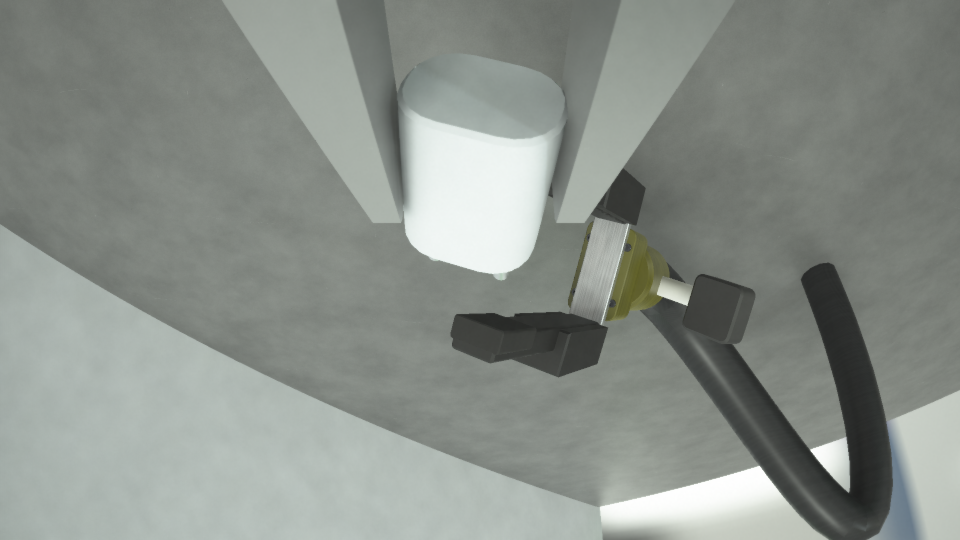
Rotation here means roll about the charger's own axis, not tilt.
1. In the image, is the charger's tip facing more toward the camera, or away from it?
Away

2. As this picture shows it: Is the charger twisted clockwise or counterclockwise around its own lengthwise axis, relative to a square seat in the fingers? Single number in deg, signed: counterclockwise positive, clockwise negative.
-17

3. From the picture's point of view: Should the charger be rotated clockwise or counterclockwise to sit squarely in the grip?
Counterclockwise

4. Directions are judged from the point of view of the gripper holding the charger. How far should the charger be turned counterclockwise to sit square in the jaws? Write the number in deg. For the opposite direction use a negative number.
17

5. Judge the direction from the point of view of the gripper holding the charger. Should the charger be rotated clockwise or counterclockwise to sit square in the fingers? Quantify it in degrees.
Counterclockwise, 17 degrees
